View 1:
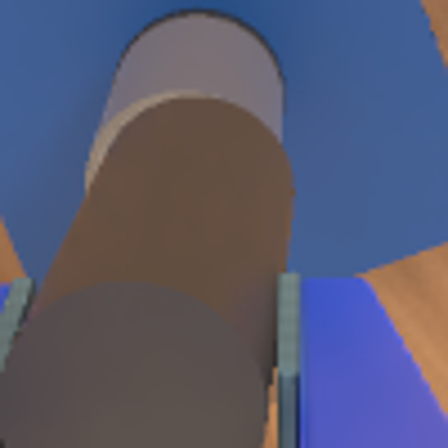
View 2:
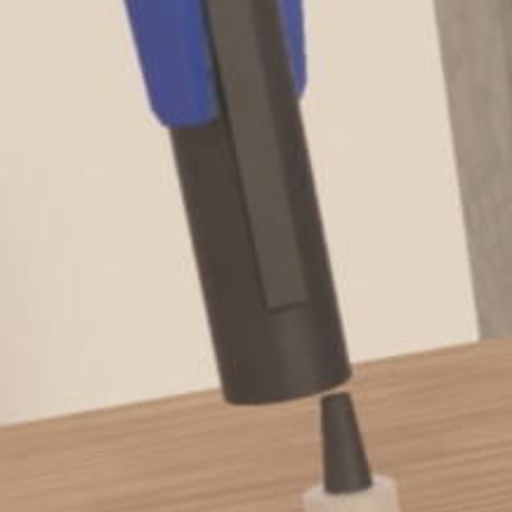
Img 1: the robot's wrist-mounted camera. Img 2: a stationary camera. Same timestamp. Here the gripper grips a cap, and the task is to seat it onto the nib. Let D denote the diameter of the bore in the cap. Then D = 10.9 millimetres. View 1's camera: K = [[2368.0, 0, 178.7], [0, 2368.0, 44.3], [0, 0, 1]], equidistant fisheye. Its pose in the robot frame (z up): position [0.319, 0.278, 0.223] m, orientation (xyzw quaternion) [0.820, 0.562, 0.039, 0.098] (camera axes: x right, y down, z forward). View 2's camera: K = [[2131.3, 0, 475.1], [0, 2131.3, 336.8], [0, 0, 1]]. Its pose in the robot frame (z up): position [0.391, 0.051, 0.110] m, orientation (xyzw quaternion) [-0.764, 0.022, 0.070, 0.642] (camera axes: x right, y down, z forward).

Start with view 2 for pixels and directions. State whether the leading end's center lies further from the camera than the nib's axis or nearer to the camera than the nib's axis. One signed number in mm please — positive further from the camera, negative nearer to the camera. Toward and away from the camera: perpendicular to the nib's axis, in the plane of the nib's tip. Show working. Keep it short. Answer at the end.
View 2: leading end at (288, 389), nib at (335, 395)
View 1: leading end at (196, 191), nib at (166, 279)
Let g be the gap along the axis, d the offset away from view 2's camera, and s the offset to the right in view 2
s ≈ -4.4 mm
In view 2 it looks 1.3 mm out along the axis: 0.98 g + 0.18 d = 1.3
In view 1 it looks 1.0 mm across the axis (right is positive): 0.77 d + 0.64 s = 1.0
Solving: g = 0.4 mm, d = 5.0 mm
=> 5.0
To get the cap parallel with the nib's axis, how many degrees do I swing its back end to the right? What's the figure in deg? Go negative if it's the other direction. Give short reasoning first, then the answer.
Leading end at (288, 389)
30 mm back along its center line: (228, 90)
If it were straight, that would be at (242, 88)
The difference has a component of 13.7 px to the left
At about 10.37 px/mm, that's 13.7 / 10.37 = 1.3 mm
Its back end leans asin(1.3 / 30) = 2° that way, so its leading end points to the right
=> 2
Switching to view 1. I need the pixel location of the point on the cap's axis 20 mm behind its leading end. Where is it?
(173, 270)
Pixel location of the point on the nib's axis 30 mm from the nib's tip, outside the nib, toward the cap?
(138, 442)
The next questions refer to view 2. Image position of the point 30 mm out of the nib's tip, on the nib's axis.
(289, 88)
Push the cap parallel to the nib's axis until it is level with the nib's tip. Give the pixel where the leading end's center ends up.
(289, 393)
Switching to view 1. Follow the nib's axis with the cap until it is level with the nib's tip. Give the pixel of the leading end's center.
(197, 189)
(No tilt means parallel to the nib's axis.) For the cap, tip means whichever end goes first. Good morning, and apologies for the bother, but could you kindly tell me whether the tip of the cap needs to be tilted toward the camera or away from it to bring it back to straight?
Toward
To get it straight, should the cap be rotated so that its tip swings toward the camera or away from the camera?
Toward the camera
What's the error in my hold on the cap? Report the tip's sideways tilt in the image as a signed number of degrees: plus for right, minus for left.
2°
